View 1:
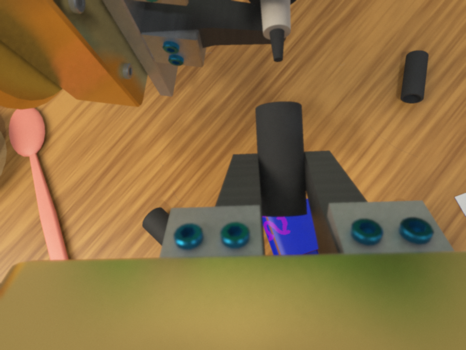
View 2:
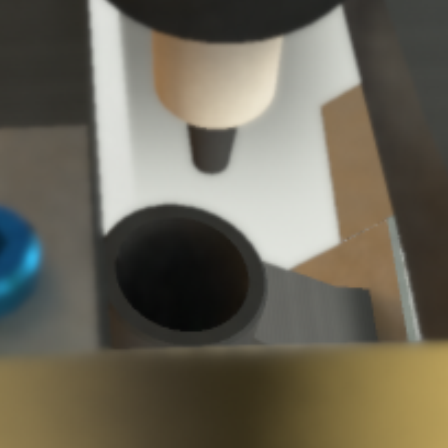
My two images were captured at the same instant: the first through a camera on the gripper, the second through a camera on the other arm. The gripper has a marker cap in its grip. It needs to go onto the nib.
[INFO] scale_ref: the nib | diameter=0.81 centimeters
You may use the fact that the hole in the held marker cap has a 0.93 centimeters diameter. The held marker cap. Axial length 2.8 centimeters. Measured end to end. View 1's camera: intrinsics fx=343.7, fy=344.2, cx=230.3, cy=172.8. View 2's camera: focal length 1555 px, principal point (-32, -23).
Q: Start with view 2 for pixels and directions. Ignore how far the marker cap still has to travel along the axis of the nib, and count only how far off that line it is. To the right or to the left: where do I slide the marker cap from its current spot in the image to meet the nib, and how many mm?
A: To the right, 2 mm
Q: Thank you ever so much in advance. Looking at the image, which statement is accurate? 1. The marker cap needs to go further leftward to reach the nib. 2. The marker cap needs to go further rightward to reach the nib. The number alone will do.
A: 2
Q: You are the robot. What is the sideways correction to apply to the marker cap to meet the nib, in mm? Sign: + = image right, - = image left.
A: +2 mm
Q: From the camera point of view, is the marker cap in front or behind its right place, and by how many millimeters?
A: In front, 1 mm
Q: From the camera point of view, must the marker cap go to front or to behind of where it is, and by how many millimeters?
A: To behind, 1 mm
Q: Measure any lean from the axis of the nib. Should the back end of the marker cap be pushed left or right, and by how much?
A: Right, 8°
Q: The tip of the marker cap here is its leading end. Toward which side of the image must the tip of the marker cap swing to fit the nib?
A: Left
